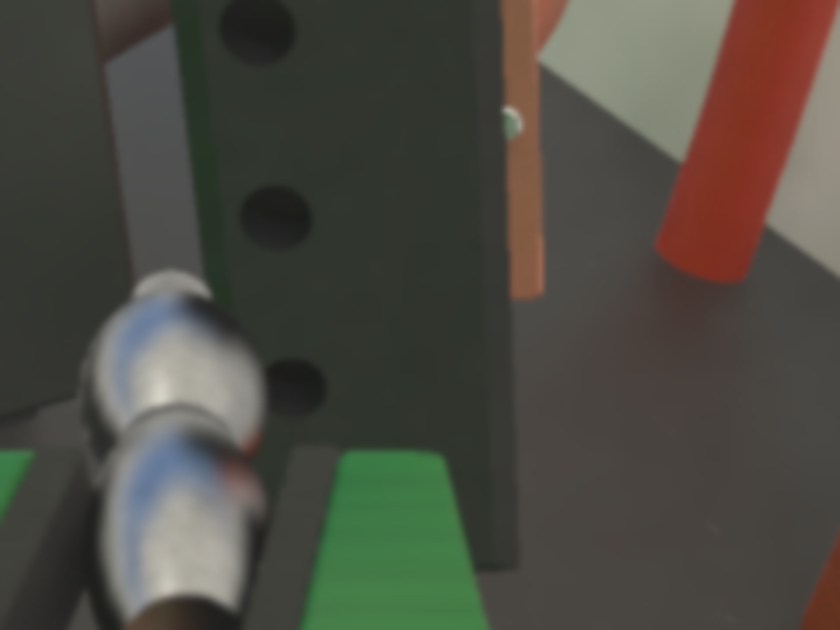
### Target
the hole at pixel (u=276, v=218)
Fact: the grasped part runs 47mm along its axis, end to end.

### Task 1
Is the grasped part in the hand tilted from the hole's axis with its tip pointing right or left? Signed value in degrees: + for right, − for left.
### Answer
-5.7
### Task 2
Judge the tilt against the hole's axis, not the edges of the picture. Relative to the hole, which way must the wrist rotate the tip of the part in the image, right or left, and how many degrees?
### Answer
Right, 5.7 degrees
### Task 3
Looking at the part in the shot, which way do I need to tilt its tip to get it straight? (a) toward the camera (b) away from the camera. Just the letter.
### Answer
a
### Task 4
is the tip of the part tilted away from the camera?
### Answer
yes
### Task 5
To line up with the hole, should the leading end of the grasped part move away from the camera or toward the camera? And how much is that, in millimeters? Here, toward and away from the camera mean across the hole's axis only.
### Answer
away, 1 mm
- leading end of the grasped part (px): x=171, y=310
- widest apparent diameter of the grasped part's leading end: 85 px
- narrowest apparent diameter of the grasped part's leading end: 78 px
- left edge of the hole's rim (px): x=240, y=209
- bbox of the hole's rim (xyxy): [239, 185, 312, 251]
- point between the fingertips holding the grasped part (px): x=197, y=493
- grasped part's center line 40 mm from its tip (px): x=181, y=570
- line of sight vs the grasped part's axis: 16.8°
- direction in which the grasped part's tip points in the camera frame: [-0.27, -0.32, 0.91]
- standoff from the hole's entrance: 22 mm
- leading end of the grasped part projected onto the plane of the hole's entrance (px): x=206, y=194
